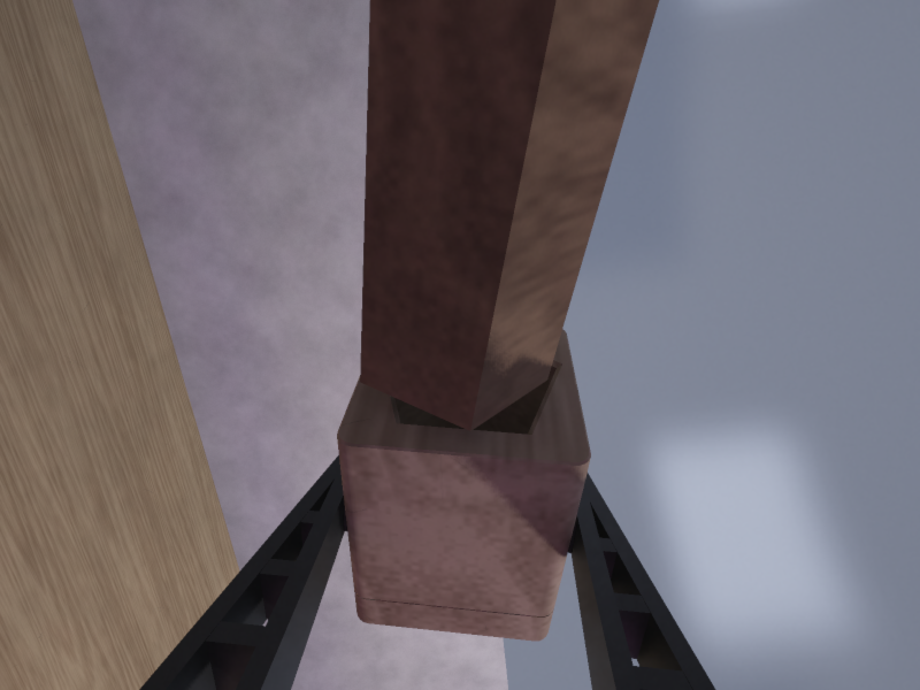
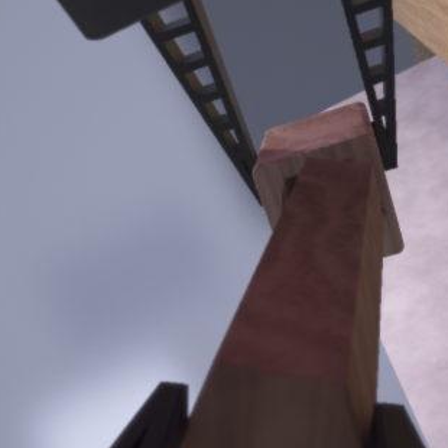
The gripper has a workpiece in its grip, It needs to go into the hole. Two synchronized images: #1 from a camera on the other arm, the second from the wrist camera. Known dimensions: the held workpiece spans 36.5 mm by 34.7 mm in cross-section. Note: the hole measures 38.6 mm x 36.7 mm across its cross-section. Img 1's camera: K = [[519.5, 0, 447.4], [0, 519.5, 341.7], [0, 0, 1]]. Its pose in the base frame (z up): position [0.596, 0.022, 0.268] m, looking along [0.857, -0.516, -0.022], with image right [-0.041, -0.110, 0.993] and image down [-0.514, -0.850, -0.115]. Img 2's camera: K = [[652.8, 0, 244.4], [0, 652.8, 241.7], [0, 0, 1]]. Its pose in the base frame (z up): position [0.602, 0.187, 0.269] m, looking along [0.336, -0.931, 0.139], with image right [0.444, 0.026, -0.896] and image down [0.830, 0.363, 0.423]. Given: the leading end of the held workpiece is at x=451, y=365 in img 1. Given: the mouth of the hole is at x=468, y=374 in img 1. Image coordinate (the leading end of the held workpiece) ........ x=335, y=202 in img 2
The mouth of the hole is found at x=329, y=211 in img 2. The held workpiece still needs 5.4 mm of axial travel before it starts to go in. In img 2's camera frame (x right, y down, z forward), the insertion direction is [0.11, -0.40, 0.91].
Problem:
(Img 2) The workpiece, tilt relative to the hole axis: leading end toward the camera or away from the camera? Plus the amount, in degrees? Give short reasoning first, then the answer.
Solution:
Leading end at x=335, y=202
50 mm back along its center line: x=320, y=258
If it were straight, that would be at x=338, y=261
The difference has a component of 3.1 px toward the camera
At about 3.14 px/mm, that's 3.1 / 3.14 = 1.0 mm
Its tail end leans asin(1.0 / 50) = 1° that way, so its leading end points away from the camera
Answer: 1 degree away
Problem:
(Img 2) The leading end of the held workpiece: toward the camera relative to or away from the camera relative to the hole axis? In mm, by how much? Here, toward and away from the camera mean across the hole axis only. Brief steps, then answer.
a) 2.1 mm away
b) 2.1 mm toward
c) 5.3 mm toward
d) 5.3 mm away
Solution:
Img 2: leading end at x=335, y=202, hole at x=329, y=211
Img 1: leading end at x=451, y=365, hole at x=468, y=374
Let g be the gap along the axis, d the offset away from img 2's camera, and s the offset to the right in img 2
s ≈ 2.2 mm
In img 2 it looks -3.2 mm out along the axis: 0.35 g + 0.94 d - 0.01 s = -3.2
In img 1 it looks 1.6 mm out along the axis: 0.81 g + 0.56 d + 0.15 s = 1.6
Solving: g = 5.3 mm, d = -5.3 mm
Answer: c
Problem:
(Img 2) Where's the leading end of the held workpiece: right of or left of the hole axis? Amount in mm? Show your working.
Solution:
Leading end at x=335, y=202, hole at x=329, y=211
Gap along the axis ≈ 5.4 mm
Pushed straight in, it lands at x=334, y=196
Its miss has a component of 6.1 px right
Scale that way ≈ 2.75 px/mm
Offset = 6.1 / 2.75 = 2.2 mm
Answer: 2.2 mm right
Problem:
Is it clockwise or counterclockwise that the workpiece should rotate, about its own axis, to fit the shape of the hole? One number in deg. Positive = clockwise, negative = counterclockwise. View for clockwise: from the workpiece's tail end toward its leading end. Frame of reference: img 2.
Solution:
-22
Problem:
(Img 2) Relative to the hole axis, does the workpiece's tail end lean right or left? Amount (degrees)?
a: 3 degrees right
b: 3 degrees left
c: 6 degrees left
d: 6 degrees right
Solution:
c
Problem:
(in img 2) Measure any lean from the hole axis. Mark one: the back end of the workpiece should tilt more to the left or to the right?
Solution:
right
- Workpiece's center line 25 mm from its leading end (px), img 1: x=469, y=251
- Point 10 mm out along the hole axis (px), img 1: x=471, y=334
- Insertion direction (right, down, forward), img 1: [-0.03, 0.84, 0.53]
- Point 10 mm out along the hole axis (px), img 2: x=329, y=221
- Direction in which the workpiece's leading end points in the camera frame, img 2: [0.21, -0.38, 0.90]
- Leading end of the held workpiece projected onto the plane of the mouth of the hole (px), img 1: x=450, y=386
